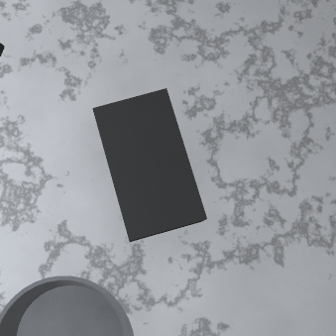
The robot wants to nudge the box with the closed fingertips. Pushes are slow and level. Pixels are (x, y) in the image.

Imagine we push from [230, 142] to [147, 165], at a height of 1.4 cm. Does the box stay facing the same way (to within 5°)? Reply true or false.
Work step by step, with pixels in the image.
In the image, it goes mostly left.
The center of mass is at [147, 165].
The push's line passes through the center of mass.
Pushing left, through the center of mass, slides it with almost no turn.
Answer: true
